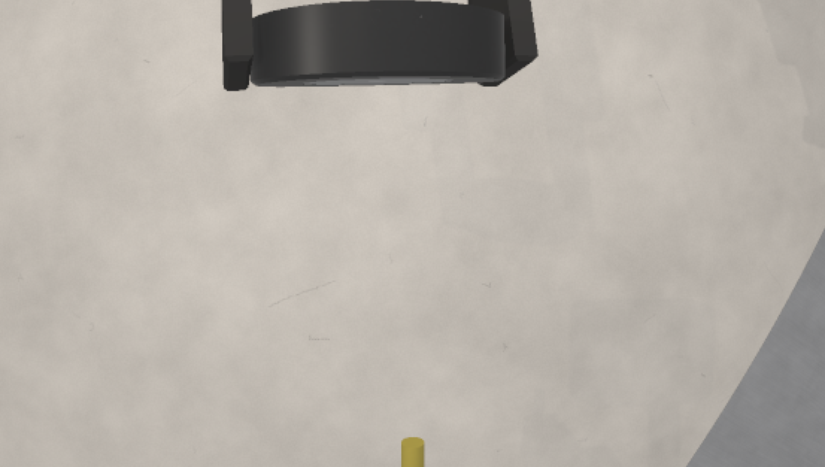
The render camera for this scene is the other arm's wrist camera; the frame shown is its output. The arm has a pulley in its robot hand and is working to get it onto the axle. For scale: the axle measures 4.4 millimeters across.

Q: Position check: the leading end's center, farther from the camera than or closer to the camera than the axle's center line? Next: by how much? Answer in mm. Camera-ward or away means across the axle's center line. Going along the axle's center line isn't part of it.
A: Farther, 20.4 mm

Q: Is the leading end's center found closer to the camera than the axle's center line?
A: No

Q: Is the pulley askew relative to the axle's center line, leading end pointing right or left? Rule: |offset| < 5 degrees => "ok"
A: ok
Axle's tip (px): (412, 442)
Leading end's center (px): (377, 81)
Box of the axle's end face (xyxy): [401, 436, 424, 447]
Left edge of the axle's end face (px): (401, 442)
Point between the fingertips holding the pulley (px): (378, 73)
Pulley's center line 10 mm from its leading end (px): (376, 31)
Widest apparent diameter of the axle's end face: 23 px
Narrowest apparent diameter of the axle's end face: 11 px
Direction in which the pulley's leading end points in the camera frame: [0.02, 0.97, 0.22]
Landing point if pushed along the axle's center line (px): (384, 397)
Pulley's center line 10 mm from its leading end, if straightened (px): (377, 31)
